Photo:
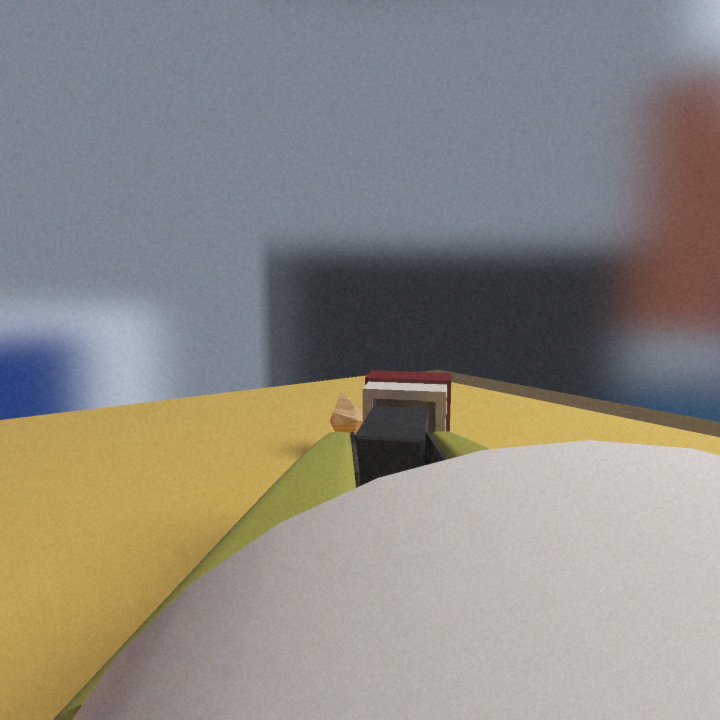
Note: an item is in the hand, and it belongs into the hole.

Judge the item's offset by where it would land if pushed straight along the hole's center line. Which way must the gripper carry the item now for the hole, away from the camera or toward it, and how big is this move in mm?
Toward the camera, 0.8 mm.
